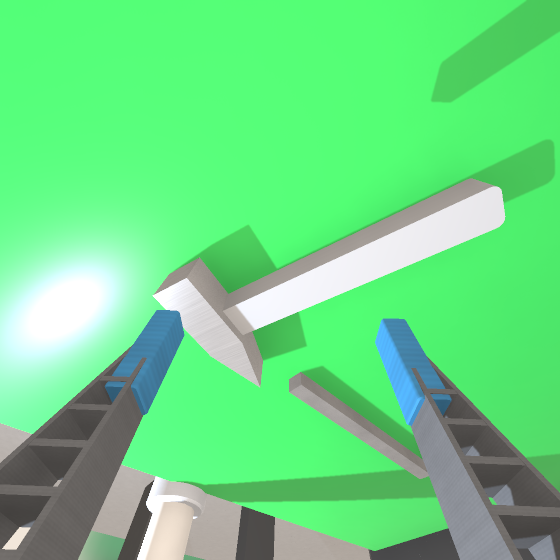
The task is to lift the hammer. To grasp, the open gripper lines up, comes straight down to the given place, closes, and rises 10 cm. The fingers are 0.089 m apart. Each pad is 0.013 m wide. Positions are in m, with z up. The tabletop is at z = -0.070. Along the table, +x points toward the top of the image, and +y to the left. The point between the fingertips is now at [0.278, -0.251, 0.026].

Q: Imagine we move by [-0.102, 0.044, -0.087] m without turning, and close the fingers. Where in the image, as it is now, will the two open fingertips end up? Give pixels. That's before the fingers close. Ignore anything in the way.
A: [187, 346] and [283, 349]

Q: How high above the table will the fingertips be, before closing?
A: 0.009 m

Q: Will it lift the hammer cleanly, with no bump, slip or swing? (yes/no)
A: no

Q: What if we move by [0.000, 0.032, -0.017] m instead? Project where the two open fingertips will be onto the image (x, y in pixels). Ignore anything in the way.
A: [131, 300] and [304, 307]

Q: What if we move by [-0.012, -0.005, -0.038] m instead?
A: [215, 297] and [363, 303]

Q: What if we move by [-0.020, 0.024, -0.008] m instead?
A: [149, 342] and [320, 348]

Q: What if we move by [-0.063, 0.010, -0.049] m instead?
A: [206, 346] and [328, 350]

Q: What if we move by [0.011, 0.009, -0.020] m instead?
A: [174, 280] and [351, 287]

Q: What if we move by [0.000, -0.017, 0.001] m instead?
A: [219, 325] and [415, 332]
